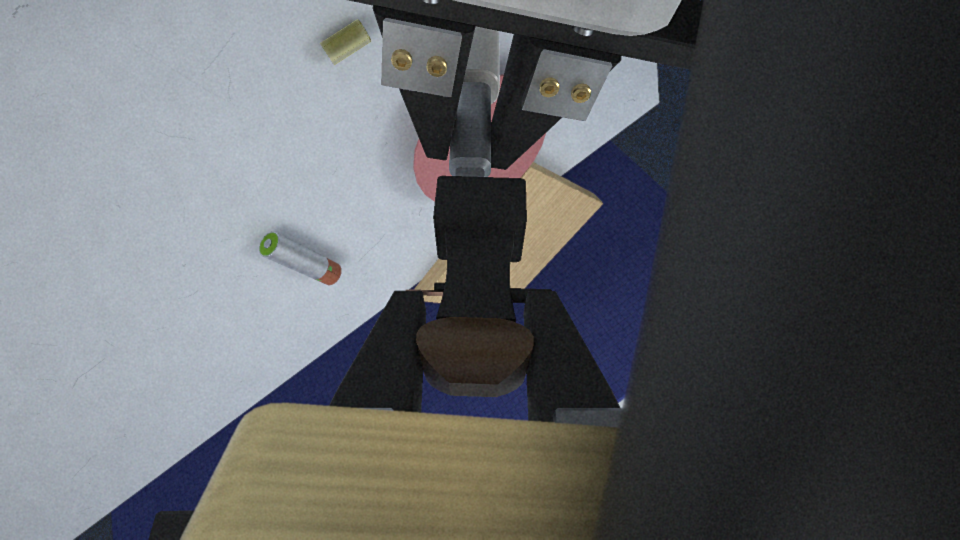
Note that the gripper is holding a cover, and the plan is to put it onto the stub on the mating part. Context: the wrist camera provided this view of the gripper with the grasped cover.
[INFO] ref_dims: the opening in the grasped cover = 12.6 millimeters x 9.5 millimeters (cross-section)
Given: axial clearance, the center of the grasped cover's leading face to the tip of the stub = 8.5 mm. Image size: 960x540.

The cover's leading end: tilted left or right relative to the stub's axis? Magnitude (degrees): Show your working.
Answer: Leading end at [481, 201]
50 mm back along its center line: [474, 369]
If it were straight, that would be at [478, 372]
The difference has a component of 4.8 px left
At about 4.39 px/mm, that's 4.8 / 4.39 = 1.1 mm
Its rear end leans asin(1.1 / 50) = 1° that way, so its leading end points right
Answer: right, 1 deg
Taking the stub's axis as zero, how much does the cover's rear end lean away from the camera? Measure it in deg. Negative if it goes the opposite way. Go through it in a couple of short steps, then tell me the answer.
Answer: If it were straight, the cover would be seen about 51° from end-on
It's seen about 49° from end-on
Its rear end leans 51 - 49 = 2° closer to the camera, so its leading end points farther from the camera
Answer: -2
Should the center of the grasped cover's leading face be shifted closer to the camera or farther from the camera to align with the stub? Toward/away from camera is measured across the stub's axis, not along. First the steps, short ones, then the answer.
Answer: Leading end at [481, 201], stub at [469, 173]
Gap along the axis ≈ 8.5 mm
Pushed straight on, it lands at [481, 179]
Its miss has a component of 5.1 px farther from the camera
Scale that way ≈ 2.35 px/mm
Offset = 5.1 / 2.35 = 2.2 mm
Answer: closer
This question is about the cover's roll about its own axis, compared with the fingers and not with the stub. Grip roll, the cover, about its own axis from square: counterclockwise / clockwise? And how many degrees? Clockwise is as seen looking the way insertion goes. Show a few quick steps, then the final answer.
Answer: Across its leading end, its midline runs from [439, 200] to [523, 203]
Square in the fingers, that would run from [439, 200] to [523, 203]
So it's rolled about 0°
Answer: 0 deg
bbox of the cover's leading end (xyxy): [436, 174, 526, 226]
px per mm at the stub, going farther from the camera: 2.4
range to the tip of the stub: 14.1 cm
